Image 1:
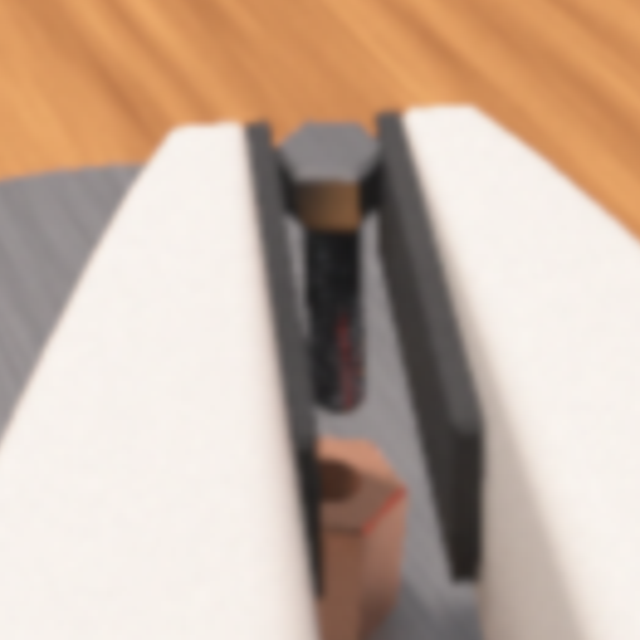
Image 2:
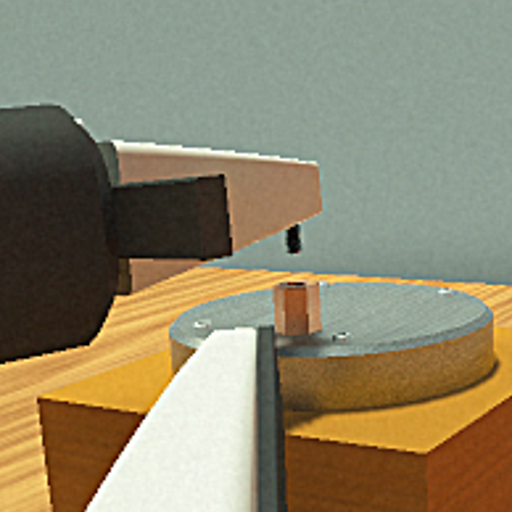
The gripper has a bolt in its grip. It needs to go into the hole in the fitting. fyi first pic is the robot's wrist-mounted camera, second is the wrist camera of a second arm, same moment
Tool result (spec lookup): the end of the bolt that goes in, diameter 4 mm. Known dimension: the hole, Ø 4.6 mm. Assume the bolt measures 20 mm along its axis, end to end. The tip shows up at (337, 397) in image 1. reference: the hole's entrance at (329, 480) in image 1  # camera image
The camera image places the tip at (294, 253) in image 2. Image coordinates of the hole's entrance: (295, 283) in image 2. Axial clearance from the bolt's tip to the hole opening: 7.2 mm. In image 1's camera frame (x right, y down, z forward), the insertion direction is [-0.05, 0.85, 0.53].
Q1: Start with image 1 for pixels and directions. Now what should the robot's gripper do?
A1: Tilt the bolt's top 4.2 degrees to the right, pivoting on its tip. Then guide it straight in.
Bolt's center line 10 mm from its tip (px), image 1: (333, 275)
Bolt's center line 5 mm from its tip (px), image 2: (292, 231)
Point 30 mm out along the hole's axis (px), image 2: (289, 155)
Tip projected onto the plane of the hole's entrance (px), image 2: (296, 283)
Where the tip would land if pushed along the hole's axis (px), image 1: (332, 480)
